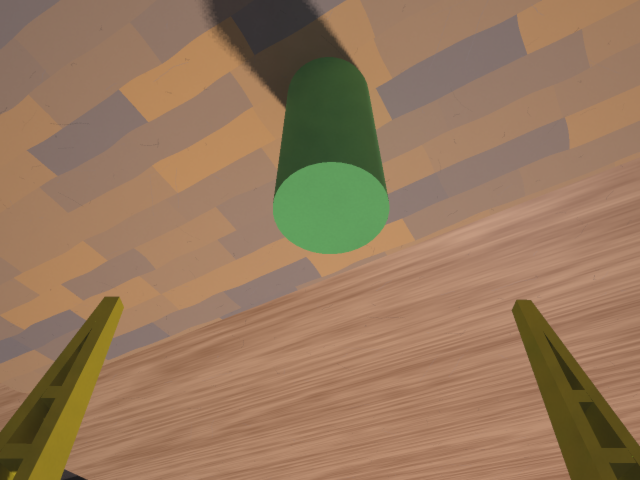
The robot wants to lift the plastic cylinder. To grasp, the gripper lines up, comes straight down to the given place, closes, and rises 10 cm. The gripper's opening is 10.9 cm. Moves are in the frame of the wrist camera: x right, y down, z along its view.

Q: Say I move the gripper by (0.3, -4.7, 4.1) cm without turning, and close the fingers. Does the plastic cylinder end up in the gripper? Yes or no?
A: Yes
